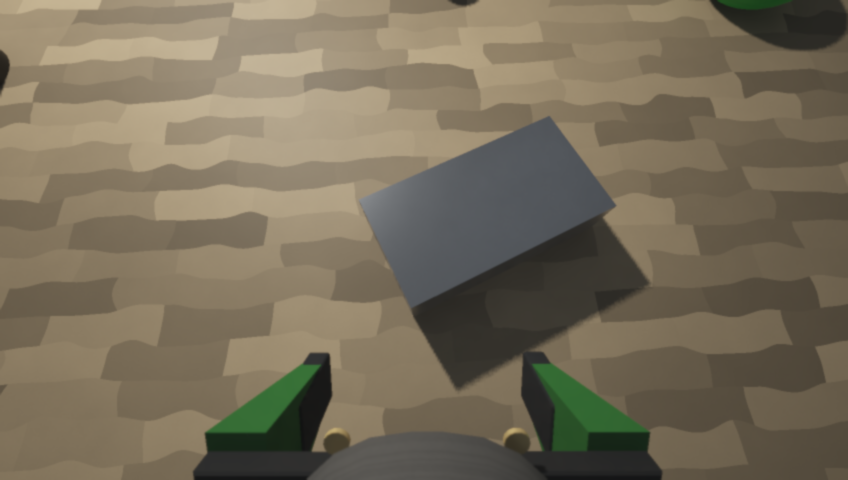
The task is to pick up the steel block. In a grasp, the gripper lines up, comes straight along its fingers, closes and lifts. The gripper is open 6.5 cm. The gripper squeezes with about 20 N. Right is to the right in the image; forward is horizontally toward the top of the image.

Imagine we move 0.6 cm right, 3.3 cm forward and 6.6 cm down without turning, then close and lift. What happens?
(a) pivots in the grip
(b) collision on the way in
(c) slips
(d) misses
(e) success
c

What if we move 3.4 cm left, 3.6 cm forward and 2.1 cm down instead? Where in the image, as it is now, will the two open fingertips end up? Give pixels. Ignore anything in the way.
(271, 284) and (421, 283)

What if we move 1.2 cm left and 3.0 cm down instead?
(322, 373) and (476, 372)

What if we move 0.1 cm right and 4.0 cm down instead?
(356, 372) and (502, 372)

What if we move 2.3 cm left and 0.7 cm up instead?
(256, 375) and (456, 374)
